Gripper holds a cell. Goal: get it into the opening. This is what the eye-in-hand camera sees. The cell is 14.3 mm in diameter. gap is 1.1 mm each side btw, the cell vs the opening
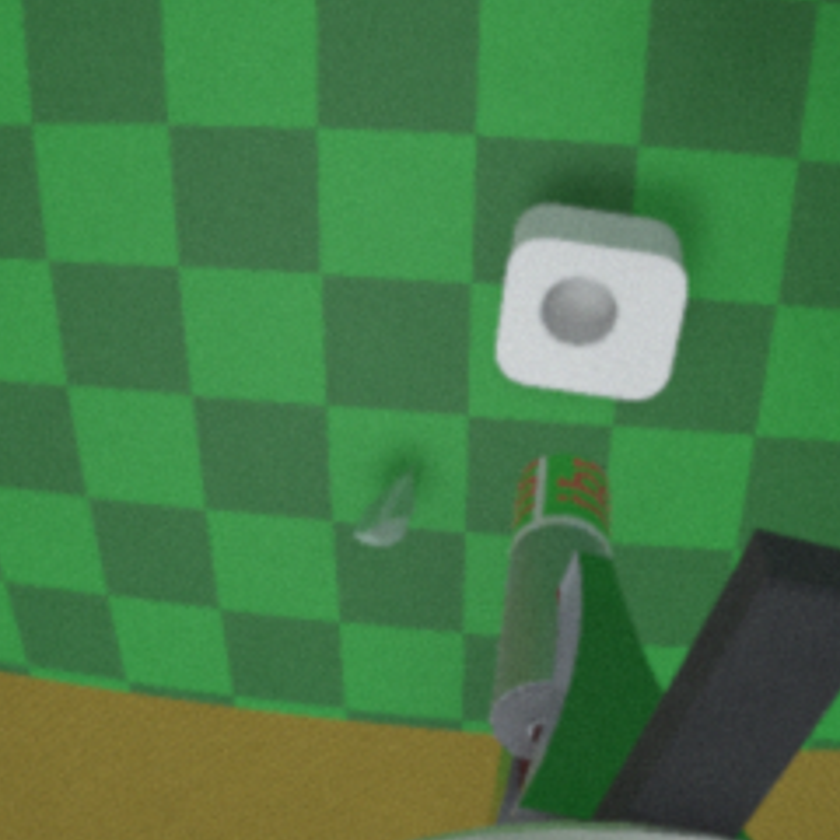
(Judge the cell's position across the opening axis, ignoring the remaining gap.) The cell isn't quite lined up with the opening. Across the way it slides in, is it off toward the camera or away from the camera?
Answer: toward
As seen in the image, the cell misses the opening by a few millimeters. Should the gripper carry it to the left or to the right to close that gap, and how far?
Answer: To the right, 1.3 mm
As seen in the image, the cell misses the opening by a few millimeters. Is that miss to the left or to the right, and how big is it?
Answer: To the left, 1.3 mm
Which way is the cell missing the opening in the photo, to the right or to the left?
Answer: It's missing it to the left.
